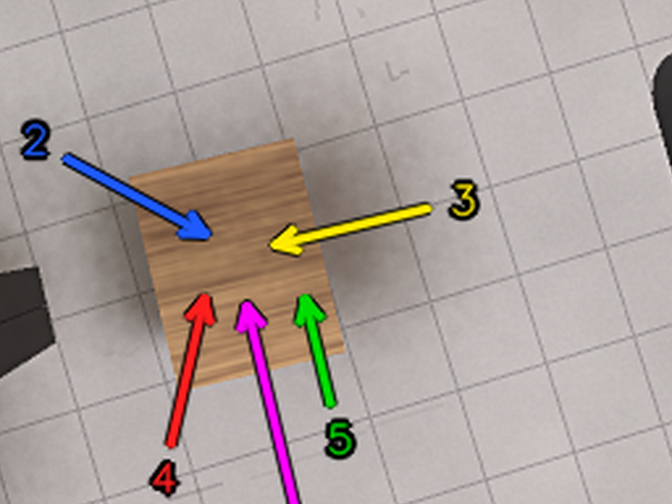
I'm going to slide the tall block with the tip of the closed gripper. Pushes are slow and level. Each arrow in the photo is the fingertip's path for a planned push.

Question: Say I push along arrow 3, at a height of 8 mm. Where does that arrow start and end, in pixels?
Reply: From (427, 208) to (275, 244)

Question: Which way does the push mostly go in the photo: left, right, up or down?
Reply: left

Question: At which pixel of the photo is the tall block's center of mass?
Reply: (235, 257)

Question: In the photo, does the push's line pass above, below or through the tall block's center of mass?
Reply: Through it

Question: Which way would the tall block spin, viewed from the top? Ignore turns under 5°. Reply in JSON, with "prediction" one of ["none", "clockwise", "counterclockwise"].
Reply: {"prediction": "none"}
